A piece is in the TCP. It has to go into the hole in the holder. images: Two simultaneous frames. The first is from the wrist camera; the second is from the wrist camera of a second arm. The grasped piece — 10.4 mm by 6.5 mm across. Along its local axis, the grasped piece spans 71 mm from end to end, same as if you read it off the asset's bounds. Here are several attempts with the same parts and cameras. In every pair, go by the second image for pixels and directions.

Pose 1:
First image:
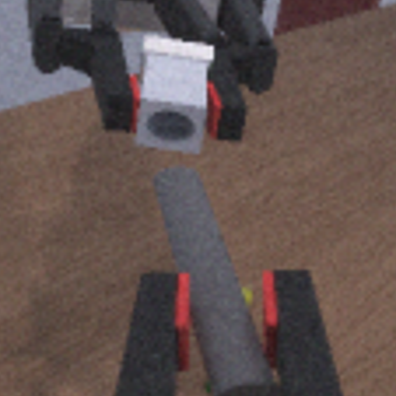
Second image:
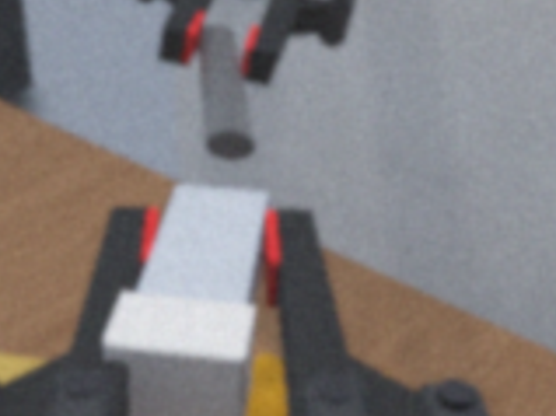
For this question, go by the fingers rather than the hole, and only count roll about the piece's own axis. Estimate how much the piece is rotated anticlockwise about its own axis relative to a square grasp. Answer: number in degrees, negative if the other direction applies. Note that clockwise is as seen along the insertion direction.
-6
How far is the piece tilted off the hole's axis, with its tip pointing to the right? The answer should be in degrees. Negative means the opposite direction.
10
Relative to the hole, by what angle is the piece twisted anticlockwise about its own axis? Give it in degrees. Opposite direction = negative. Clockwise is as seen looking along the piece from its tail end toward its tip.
5
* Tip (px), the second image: [230, 146]
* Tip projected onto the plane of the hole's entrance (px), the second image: [208, 219]

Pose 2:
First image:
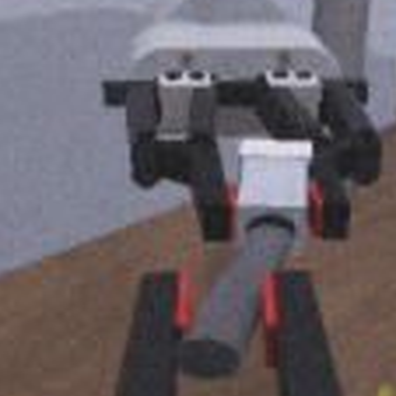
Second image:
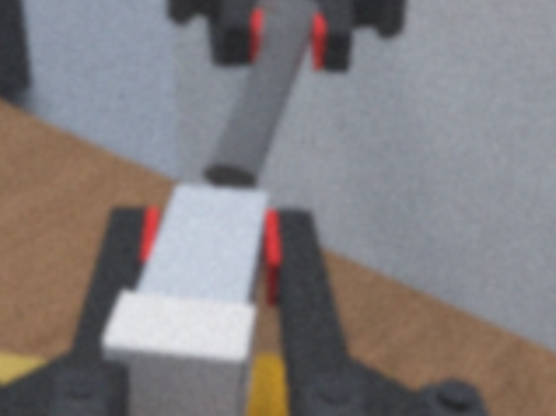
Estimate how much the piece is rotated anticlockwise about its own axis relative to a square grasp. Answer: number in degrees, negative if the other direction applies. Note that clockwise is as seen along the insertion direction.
-1
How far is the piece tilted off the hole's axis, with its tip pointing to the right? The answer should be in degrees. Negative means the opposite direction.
-4
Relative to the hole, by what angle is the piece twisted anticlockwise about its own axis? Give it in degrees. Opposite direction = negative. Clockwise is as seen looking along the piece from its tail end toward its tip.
2
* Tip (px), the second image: [230, 178]
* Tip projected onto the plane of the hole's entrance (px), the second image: [221, 208]

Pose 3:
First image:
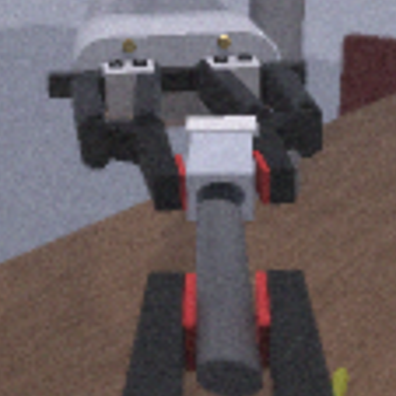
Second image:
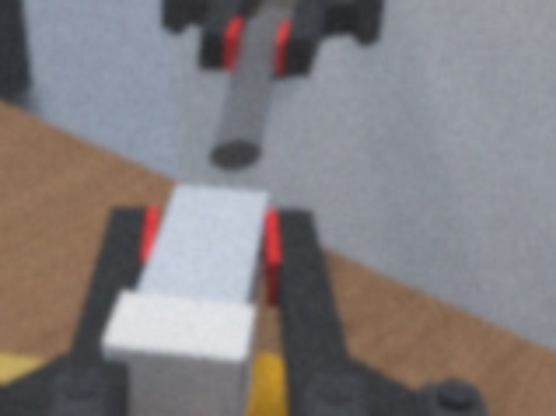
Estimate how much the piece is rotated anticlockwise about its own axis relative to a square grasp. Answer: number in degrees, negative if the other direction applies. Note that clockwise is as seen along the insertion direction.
-16
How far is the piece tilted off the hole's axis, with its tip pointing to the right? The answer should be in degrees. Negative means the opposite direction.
2
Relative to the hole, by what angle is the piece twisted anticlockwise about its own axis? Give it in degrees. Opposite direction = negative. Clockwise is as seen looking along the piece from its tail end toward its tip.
-16
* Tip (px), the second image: [235, 155]
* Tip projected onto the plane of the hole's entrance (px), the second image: [221, 204]
